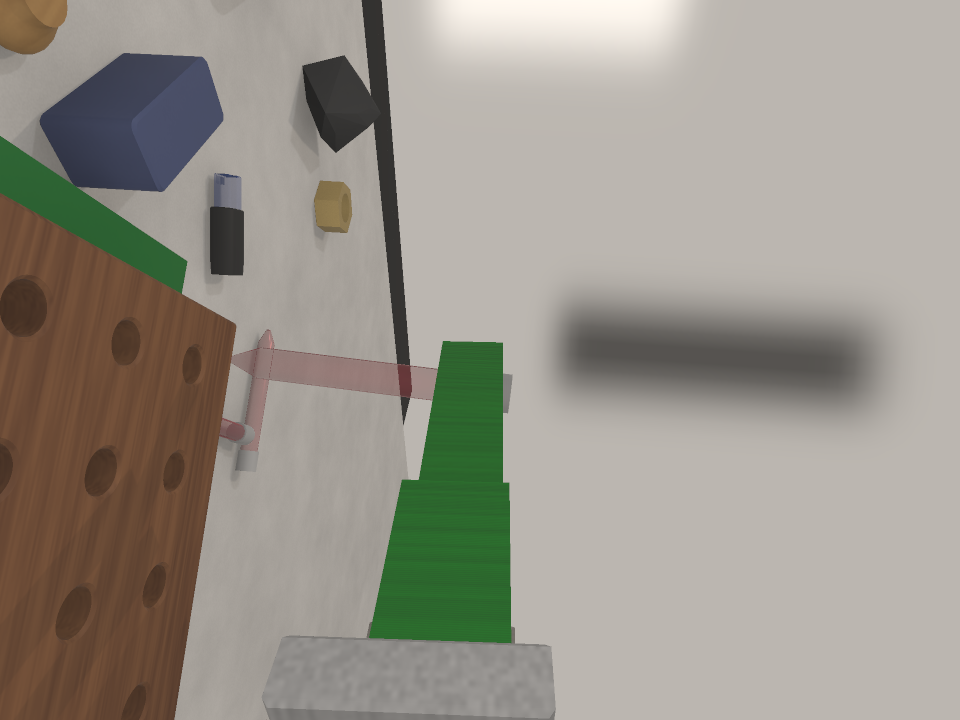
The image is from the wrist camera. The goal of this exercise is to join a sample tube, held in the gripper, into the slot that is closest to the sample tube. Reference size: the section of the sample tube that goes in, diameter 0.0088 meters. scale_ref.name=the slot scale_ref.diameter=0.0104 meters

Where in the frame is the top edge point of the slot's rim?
[196, 346]

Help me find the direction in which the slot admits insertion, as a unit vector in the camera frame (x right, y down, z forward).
[-1.00, -0.07, 0.05]

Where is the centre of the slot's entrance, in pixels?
[194, 365]

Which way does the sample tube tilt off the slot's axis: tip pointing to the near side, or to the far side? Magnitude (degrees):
Far side, 1°

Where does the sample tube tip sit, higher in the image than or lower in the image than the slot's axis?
Higher

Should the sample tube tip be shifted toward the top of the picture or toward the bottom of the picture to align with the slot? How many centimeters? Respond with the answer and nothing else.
Down, 0.2 cm

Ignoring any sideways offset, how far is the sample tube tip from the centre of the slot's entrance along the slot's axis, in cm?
0.9 cm

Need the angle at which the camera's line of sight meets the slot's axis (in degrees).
61°

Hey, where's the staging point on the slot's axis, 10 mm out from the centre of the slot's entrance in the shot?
[230, 368]

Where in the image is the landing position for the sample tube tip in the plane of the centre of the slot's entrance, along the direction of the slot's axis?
[202, 357]

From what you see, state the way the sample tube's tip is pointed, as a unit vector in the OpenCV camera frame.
[-0.99, -0.12, 0.07]

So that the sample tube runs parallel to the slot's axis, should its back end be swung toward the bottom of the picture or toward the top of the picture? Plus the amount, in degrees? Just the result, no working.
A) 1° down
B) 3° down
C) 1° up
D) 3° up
D

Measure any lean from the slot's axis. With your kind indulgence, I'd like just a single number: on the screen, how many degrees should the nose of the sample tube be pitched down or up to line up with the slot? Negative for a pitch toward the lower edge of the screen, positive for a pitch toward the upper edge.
-3°

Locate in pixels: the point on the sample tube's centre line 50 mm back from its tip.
[407, 381]

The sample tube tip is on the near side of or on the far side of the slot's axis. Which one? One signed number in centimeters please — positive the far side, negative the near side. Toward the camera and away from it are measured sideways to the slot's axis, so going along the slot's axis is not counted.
+0.4

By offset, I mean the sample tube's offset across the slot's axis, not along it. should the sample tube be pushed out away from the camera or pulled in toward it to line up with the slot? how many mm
pulled in toward the camera, 4 mm

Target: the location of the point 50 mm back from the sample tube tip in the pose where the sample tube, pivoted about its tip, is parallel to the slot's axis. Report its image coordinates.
[408, 372]
